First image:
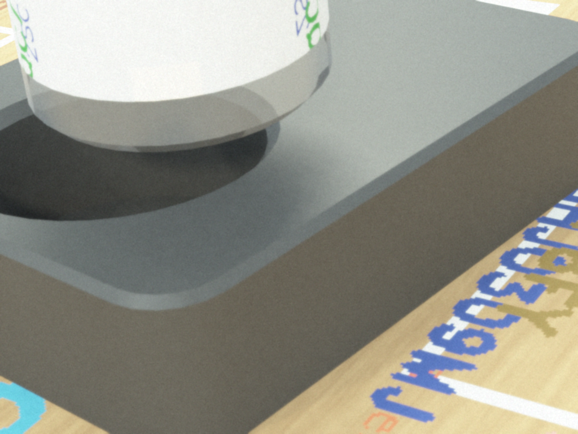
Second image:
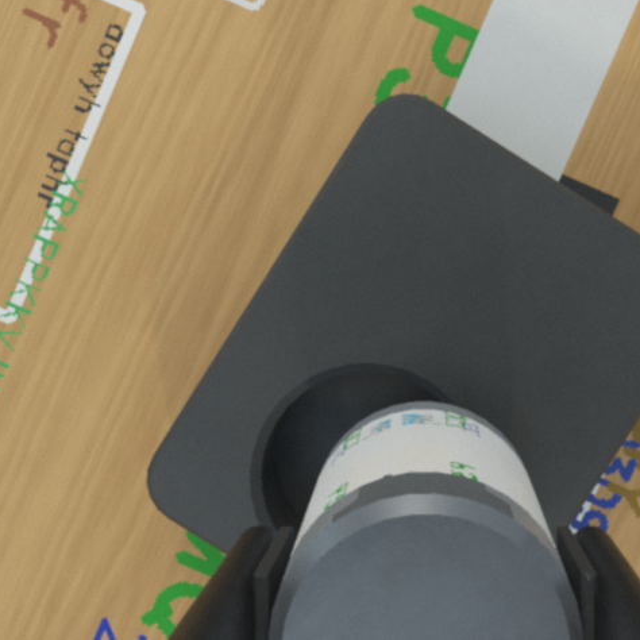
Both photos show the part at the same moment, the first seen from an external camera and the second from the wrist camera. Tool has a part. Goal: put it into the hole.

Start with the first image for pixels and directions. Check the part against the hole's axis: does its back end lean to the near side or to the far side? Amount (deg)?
3 deg to the near side
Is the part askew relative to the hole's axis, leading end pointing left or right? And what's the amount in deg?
1 deg right
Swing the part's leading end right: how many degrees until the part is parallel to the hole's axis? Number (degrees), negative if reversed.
-1
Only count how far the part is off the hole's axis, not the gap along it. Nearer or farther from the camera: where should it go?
farther
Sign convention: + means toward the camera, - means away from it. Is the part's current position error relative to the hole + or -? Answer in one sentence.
The error is +.
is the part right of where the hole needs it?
yes
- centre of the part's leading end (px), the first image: (181, 84)
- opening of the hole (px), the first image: (114, 140)
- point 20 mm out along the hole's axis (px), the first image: (93, 8)
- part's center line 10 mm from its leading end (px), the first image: (171, 17)
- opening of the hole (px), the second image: (366, 479)
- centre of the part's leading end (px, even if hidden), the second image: (423, 504)
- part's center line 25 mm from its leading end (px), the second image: (424, 558)
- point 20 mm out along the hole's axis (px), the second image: (359, 508)
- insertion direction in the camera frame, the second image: [0.00, -0.04, 1.00]
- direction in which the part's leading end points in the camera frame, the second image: [-0.01, -0.09, 1.00]
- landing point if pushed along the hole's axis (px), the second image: (423, 491)
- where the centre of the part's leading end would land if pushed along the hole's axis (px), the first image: (190, 146)
